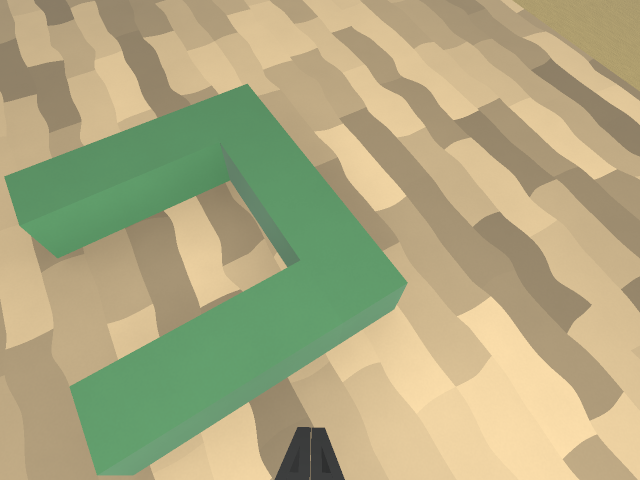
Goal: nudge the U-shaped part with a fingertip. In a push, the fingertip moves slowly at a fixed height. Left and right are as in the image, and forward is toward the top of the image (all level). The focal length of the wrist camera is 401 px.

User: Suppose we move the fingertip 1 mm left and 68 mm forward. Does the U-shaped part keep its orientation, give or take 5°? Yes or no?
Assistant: No

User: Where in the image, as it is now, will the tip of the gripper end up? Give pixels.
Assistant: [309, 251]

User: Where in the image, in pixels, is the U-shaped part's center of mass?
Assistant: [222, 232]
